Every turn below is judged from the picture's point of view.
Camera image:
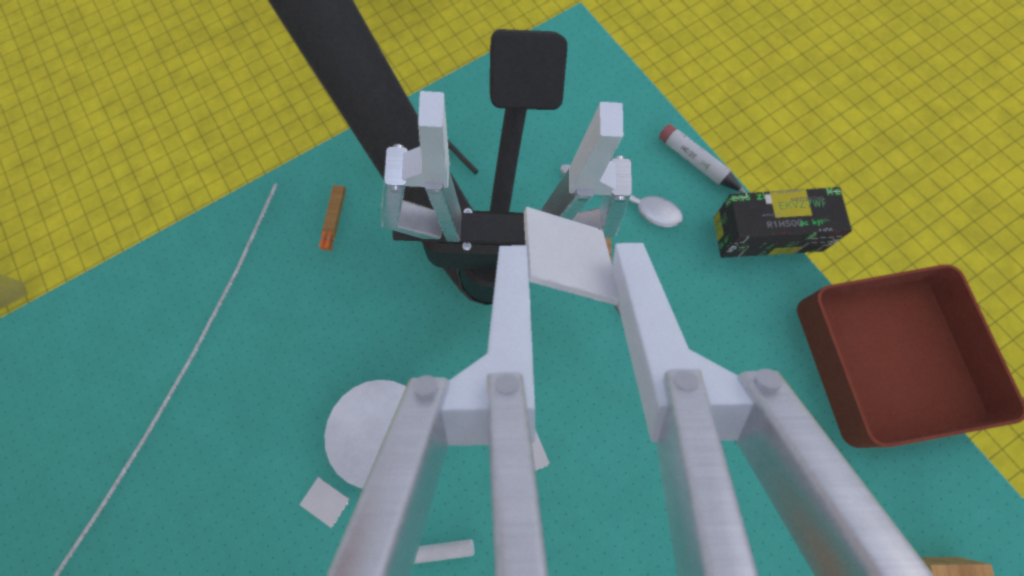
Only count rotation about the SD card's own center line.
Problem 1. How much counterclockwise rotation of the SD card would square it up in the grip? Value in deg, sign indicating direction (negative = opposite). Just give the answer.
+21
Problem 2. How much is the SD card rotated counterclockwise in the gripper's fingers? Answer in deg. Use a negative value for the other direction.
-21
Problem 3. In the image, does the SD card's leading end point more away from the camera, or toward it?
Away
